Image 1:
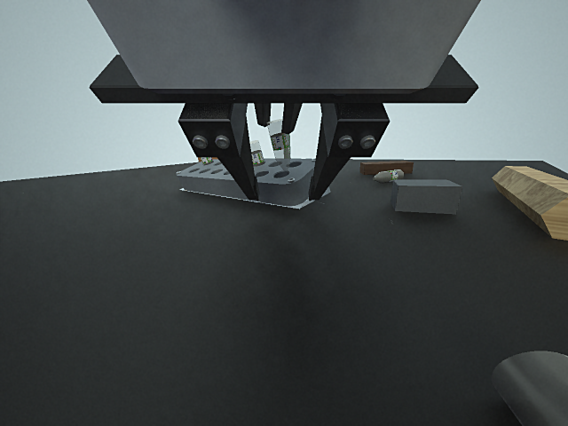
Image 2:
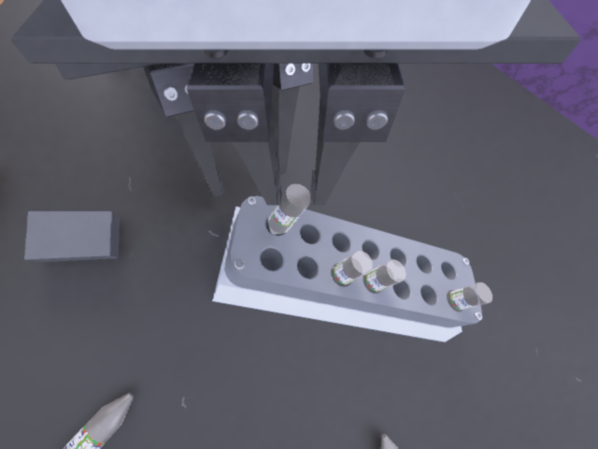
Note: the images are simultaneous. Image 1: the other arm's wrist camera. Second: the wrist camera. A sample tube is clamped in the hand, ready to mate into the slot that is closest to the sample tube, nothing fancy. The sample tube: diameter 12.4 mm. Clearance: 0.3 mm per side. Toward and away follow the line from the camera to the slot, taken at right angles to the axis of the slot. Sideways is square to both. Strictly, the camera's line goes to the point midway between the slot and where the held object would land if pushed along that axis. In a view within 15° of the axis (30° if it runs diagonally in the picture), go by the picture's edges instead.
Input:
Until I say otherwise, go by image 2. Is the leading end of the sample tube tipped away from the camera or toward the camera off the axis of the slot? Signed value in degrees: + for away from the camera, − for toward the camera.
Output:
0
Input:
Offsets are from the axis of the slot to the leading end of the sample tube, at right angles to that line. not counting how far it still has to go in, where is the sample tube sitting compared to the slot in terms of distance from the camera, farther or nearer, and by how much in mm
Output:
nearer, 5.6 mm
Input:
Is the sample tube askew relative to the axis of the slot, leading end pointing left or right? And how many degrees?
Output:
0°
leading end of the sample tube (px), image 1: (286, 171)
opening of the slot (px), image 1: (281, 174)
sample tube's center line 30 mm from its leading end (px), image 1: (277, 133)
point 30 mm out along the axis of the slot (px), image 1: (271, 136)
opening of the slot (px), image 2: (276, 224)
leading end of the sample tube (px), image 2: (273, 231)
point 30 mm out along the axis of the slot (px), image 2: (295, 197)
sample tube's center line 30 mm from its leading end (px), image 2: (292, 205)
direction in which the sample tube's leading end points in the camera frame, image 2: [-0.37, 0.45, 0.82]
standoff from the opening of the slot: 0.5 mm
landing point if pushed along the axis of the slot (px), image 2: (272, 232)
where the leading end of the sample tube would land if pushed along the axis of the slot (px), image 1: (286, 171)
